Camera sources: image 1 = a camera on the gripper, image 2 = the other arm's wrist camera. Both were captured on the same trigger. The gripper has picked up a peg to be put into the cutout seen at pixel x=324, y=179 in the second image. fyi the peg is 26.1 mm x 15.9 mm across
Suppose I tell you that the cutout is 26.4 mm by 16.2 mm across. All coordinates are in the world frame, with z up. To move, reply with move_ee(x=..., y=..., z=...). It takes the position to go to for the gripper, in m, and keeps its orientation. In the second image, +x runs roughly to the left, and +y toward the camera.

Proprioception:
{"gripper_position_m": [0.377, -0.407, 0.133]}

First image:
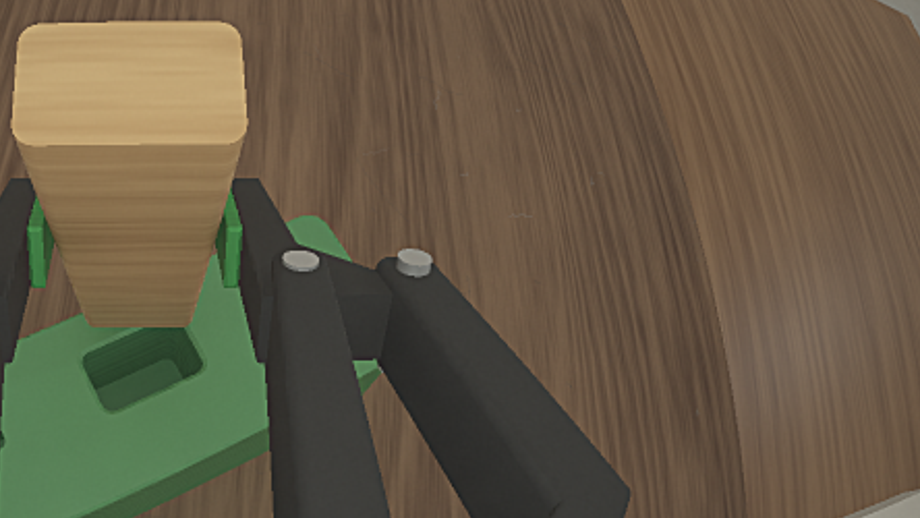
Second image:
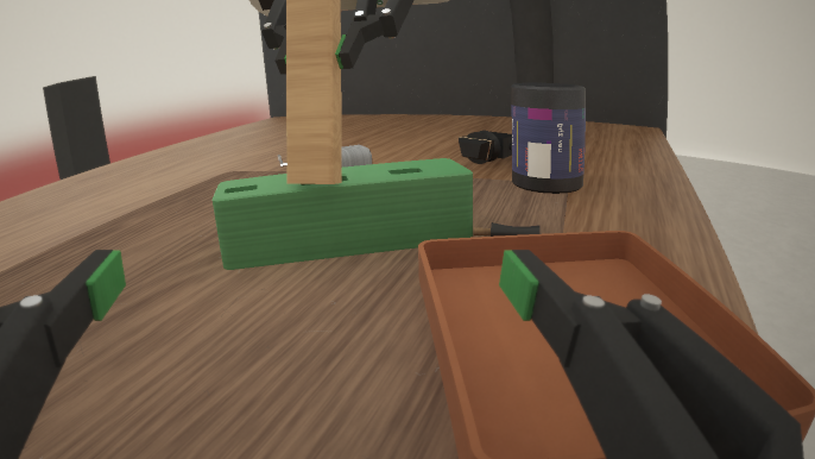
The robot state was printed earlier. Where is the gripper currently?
[0.377, -0.407, 0.133]
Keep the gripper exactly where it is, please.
move_ee(x=0.377, y=-0.407, z=0.133)
